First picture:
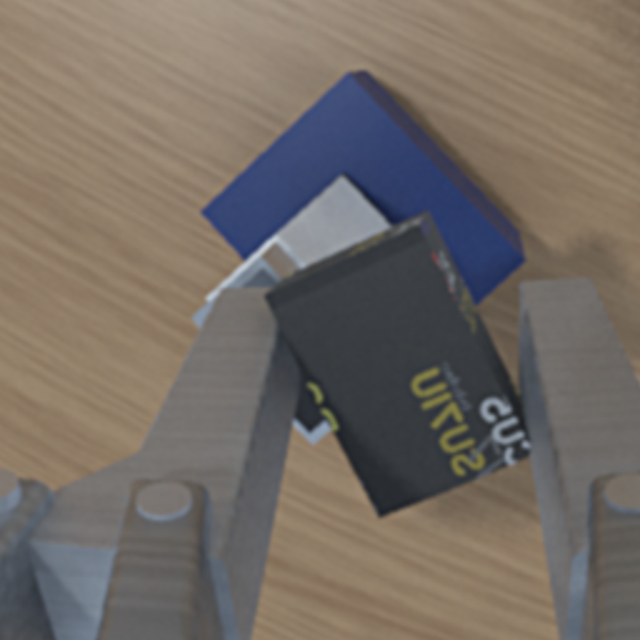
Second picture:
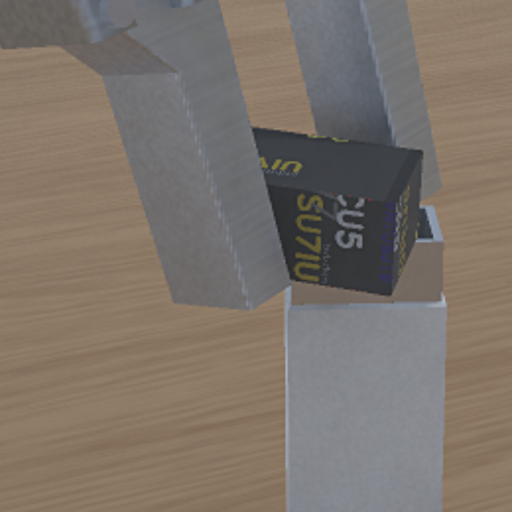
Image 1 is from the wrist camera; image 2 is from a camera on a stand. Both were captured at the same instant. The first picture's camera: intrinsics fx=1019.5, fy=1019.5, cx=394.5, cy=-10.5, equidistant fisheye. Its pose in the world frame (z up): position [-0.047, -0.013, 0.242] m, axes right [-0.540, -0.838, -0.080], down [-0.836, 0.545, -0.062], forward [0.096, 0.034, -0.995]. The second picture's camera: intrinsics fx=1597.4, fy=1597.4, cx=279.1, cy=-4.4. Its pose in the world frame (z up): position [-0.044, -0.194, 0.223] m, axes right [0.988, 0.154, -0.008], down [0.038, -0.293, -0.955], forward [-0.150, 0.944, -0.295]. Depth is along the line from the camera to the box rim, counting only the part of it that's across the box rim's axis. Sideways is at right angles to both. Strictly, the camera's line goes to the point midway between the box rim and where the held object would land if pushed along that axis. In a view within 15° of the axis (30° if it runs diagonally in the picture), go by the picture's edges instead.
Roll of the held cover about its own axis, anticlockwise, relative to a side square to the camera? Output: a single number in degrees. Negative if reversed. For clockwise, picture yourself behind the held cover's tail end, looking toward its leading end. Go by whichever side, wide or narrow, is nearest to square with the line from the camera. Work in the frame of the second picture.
-13
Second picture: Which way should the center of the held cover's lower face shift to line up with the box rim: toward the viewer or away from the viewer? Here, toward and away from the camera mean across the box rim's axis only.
away
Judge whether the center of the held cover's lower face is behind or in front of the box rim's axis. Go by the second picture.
in front
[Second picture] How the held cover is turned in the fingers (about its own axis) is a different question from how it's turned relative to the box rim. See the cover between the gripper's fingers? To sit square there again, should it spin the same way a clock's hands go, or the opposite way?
It should spin the same way as a clock's hands, by 24°.
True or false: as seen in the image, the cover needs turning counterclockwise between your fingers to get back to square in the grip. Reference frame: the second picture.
False
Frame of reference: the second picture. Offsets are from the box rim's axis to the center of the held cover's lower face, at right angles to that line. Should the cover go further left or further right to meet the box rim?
right
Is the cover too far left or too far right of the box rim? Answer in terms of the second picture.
left
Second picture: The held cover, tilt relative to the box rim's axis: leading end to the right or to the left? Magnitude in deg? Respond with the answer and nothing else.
left, 3°
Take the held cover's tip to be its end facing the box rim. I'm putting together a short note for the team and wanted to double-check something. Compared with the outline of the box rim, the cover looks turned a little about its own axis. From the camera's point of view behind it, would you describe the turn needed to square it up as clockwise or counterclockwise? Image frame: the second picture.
Counterclockwise
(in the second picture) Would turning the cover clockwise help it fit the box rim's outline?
No.
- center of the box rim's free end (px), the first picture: (286, 352)
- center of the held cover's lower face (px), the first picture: (409, 347)
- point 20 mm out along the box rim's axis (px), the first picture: (252, 403)
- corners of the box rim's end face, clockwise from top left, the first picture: (190, 317), (259, 255), (384, 384), (313, 444)
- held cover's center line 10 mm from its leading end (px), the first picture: (402, 368)
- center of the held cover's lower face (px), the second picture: (305, 251)
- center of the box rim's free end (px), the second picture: (364, 224)
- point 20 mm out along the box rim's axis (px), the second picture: (365, 101)
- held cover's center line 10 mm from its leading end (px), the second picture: (308, 187)
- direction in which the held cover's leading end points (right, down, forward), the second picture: [-0.04, 0.95, 0.30]
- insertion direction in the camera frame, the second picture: [0.01, 0.96, 0.29]
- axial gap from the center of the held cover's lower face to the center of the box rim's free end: 2.0 mm
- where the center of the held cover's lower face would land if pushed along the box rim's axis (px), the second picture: (305, 263)
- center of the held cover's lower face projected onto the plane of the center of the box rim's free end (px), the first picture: (410, 342)
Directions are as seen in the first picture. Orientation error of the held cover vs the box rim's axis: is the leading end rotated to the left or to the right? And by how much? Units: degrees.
right, 2°
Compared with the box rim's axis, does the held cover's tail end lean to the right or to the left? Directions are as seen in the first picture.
left
